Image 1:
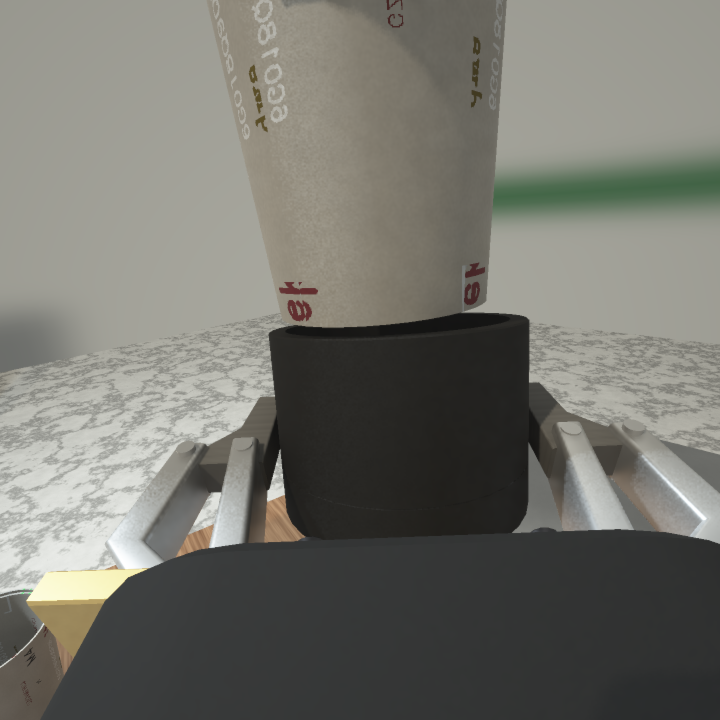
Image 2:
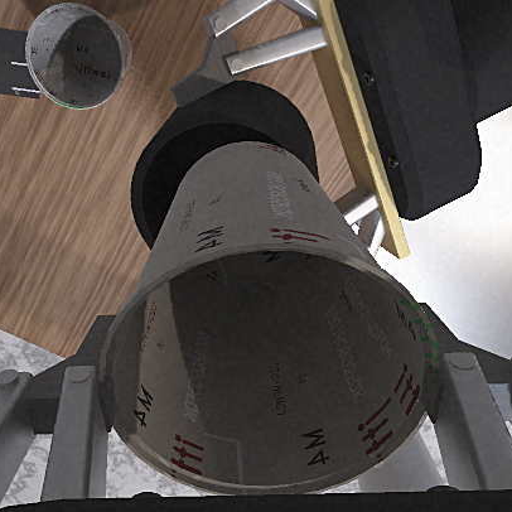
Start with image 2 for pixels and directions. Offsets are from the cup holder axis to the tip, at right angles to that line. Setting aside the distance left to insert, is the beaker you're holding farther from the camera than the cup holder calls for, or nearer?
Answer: Nearer
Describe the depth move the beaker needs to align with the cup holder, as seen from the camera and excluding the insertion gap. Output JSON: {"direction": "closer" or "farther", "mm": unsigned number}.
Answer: {"direction": "farther", "mm": 2.1}
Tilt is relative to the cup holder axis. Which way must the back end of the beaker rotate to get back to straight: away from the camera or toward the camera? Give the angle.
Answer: Away from the camera, 2°
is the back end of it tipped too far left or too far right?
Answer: right
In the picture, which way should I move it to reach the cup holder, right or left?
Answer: left
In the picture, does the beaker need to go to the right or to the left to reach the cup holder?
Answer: It needs to go to the left.
